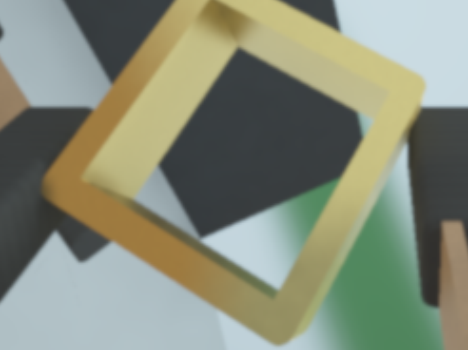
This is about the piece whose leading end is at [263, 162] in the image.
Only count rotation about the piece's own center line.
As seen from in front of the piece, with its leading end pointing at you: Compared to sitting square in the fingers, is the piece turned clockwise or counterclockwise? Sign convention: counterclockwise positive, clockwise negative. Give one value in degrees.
29.0

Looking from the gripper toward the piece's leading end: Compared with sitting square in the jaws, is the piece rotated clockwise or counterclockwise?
Clockwise
